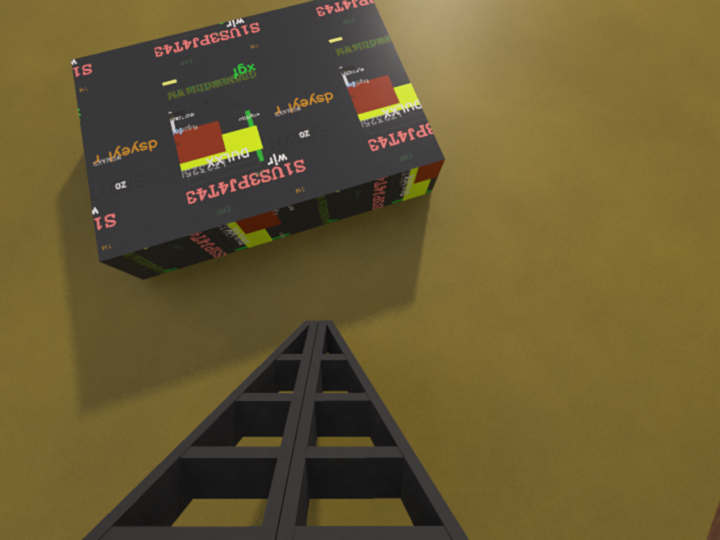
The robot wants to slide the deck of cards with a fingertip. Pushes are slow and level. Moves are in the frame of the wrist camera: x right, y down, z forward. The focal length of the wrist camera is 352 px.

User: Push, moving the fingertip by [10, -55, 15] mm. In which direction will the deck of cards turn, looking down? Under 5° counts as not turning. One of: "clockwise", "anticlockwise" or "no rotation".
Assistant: anticlockwise
